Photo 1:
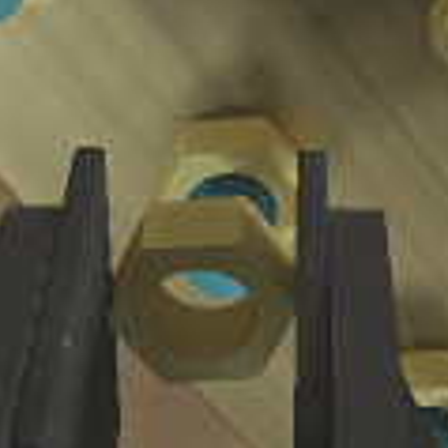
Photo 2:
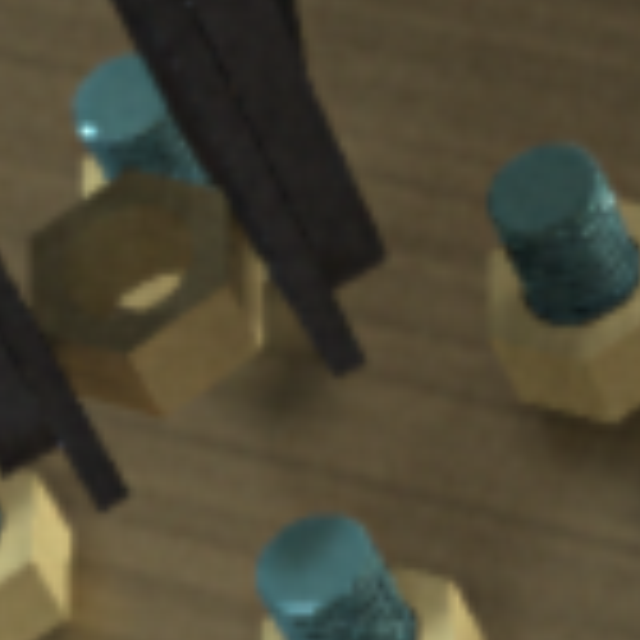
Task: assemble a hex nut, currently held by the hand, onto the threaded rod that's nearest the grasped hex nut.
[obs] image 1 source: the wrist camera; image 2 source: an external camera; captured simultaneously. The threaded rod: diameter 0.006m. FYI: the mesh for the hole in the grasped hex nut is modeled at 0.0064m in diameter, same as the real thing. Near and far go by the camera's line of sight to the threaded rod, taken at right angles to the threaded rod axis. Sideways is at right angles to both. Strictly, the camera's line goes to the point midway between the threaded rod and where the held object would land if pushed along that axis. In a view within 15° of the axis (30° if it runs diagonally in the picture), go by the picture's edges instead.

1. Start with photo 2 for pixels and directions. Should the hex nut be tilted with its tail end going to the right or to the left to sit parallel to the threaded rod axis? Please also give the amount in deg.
right, 1°

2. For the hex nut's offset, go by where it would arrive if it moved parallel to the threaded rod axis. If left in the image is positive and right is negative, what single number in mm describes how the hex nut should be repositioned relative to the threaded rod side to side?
-0.8 mm

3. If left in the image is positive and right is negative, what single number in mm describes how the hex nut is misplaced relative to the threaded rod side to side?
+0.8 mm

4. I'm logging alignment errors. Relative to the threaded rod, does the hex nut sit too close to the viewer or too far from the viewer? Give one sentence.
It sits too far from the viewer.

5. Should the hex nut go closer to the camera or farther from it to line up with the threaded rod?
Closer
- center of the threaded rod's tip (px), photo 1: [226, 265]
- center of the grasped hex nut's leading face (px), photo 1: [208, 264]
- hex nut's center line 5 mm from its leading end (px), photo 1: [201, 314]
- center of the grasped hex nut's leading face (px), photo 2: [166, 328]
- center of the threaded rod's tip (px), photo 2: [311, 560]
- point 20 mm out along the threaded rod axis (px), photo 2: [164, 286]
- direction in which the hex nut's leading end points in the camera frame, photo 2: [0.27, 0.49, 0.83]
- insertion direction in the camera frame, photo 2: [0.27, 0.53, 0.81]
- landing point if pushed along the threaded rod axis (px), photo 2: [244, 472]
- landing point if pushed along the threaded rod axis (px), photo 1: [216, 172]
